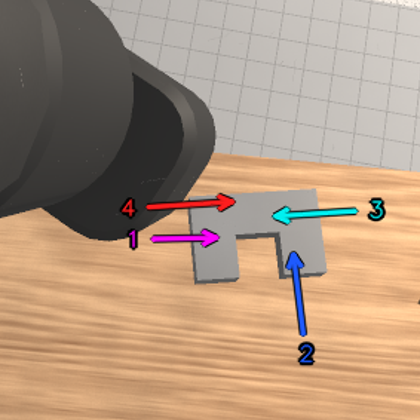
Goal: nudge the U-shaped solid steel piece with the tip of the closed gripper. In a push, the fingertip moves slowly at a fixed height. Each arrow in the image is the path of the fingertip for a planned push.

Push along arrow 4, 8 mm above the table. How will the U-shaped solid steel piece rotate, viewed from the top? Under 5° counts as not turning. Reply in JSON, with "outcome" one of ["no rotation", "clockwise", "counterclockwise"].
{"outcome": "clockwise"}
